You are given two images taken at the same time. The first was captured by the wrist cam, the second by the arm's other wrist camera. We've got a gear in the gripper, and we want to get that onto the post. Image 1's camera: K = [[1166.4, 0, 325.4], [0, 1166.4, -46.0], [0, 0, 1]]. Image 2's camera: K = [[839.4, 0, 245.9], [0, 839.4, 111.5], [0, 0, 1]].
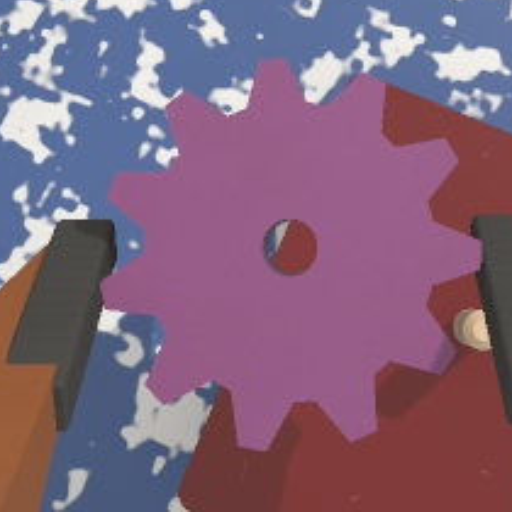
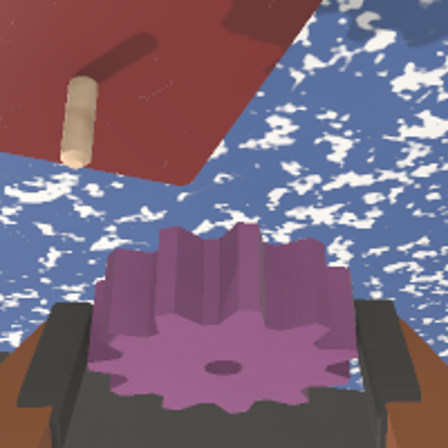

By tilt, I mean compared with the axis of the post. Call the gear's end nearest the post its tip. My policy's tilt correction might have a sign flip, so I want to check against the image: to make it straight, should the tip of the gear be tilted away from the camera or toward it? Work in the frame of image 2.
The tip should be tilted toward the camera.
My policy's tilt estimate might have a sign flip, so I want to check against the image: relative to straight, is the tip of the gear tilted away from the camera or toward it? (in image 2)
The tip is tilted away from the camera.
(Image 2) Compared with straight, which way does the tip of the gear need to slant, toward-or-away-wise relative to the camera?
Toward the camera
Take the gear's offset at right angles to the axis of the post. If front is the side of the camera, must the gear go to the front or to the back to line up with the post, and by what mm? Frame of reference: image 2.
To the front, 9.6 mm.
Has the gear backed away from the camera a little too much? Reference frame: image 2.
Yes
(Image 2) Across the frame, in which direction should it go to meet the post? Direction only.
left
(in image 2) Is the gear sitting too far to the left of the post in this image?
No
